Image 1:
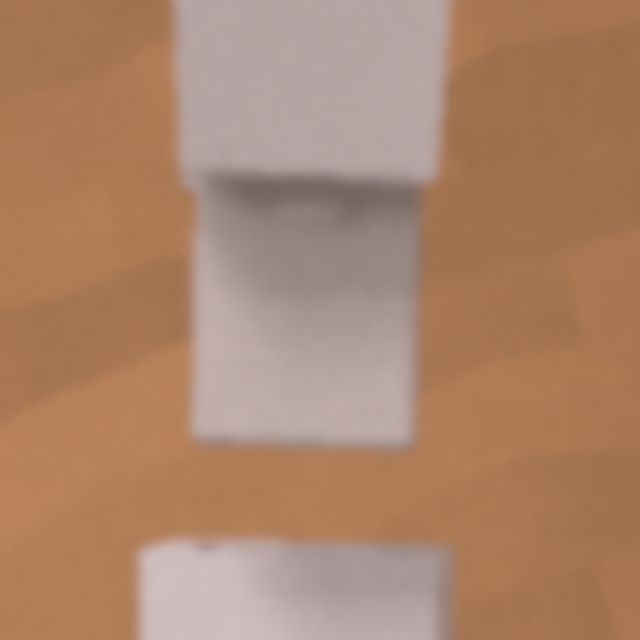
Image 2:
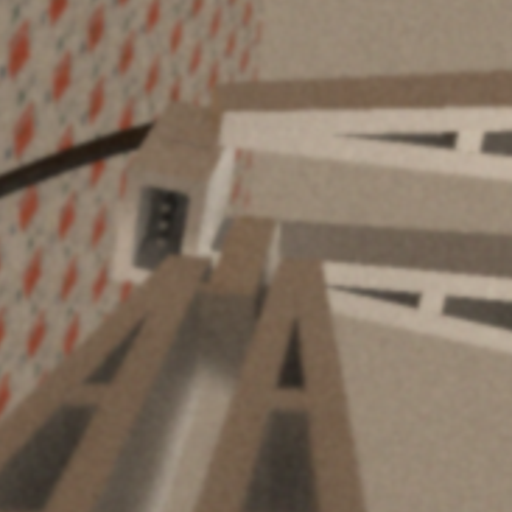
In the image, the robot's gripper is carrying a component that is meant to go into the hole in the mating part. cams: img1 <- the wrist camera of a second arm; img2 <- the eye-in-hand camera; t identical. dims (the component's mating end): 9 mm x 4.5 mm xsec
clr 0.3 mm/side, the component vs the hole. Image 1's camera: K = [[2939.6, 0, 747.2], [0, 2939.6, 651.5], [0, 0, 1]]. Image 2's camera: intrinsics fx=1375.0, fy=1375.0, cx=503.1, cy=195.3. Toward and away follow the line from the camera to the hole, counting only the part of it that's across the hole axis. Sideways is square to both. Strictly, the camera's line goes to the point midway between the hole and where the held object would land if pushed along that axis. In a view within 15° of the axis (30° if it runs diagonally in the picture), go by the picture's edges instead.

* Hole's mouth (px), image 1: [303, 548]
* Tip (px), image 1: [305, 446]
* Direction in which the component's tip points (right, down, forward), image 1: [-0.04, 1.00, 0.09]
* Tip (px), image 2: [256, 256]
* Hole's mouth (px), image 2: [159, 230]
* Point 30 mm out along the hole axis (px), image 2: [87, 369]
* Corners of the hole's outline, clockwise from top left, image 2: [141, 184], [190, 194], [177, 276], [129, 267]
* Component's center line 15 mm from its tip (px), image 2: [233, 320]
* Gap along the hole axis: 4.7 mm
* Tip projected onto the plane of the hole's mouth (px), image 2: [262, 237]
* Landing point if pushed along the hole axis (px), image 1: [304, 561]
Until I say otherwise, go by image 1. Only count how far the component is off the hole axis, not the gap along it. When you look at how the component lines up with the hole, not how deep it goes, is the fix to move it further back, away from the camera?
Yes
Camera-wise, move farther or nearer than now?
Farther
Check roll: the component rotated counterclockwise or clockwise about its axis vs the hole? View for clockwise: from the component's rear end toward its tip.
Counterclockwise
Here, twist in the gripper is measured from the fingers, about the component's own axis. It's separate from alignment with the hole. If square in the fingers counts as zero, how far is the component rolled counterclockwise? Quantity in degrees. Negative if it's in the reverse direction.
-3
